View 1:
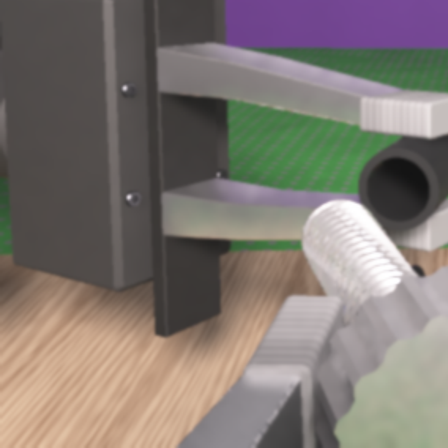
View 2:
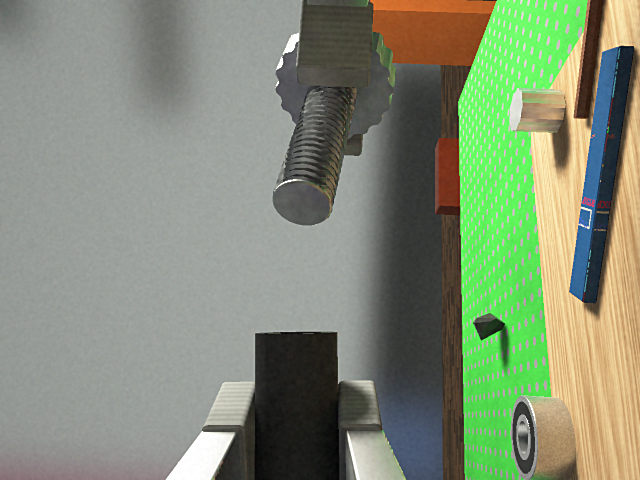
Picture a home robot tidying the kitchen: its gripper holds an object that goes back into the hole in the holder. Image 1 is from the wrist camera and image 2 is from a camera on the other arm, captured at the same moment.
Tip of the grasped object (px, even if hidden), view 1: (337, 233)
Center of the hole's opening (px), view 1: (398, 189)
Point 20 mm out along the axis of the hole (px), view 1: (373, 210)
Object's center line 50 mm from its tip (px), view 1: (420, 362)
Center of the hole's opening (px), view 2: (296, 332)
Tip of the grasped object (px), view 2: (301, 205)
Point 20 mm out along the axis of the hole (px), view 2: (295, 254)
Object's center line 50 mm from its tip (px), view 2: (331, 98)
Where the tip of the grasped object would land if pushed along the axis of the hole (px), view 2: (302, 332)
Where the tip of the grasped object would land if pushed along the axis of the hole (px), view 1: (382, 196)
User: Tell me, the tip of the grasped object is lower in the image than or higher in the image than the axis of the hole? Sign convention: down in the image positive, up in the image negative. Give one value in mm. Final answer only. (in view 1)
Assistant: 1.8
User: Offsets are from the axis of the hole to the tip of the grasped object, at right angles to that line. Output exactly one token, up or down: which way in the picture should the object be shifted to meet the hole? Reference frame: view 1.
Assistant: up
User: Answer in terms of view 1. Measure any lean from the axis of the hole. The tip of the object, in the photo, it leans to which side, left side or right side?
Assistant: left
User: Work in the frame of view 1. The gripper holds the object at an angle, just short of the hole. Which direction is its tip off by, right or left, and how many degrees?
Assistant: Left, 35 degrees
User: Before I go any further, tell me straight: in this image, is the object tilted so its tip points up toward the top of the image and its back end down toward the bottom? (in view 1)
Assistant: Yes
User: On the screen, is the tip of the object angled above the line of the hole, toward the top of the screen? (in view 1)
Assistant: Yes
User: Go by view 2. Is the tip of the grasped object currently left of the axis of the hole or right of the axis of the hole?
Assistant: Right
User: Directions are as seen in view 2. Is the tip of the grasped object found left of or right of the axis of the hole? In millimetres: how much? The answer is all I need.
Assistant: Right, 1.6 mm
